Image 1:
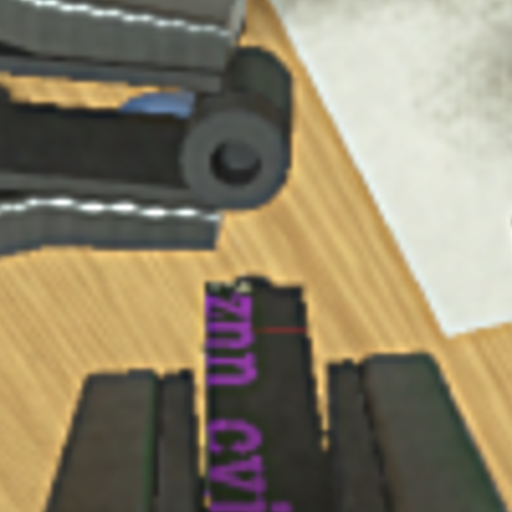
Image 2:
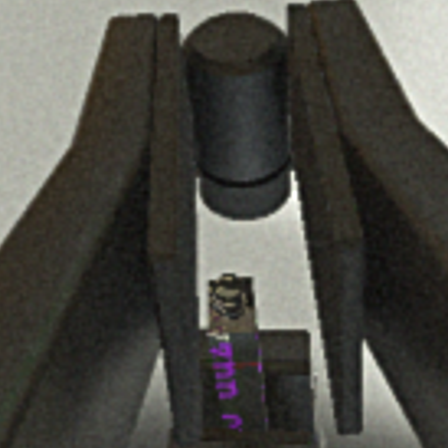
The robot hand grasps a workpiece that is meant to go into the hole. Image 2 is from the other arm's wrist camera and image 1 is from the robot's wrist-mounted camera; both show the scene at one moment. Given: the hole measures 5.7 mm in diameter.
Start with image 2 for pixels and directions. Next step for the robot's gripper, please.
Swing the workpiece's tail end 5 degrees toward the camera, pivoting on its tip. Move the workpiece 4 mm right and 3 mm toward the camera. Then push it straight in.
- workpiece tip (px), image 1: (250, 291)
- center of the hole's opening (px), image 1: (235, 163)
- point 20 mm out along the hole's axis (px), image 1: (222, 244)
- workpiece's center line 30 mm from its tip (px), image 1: (264, 474)
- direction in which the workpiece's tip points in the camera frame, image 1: [-0.02, -0.45, 0.89]
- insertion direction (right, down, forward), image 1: [0.07, -0.46, 0.89]
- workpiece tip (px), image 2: (228, 285)
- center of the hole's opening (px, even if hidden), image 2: (245, 187)
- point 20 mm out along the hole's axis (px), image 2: (253, 290)
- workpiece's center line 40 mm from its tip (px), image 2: (247, 423)
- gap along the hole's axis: 22 mm
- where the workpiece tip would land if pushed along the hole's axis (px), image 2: (216, 172)
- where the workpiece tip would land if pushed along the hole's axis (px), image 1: (261, 195)

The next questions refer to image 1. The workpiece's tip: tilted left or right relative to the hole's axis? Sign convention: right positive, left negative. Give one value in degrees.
-5

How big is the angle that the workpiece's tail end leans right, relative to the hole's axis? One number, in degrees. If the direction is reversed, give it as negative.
5
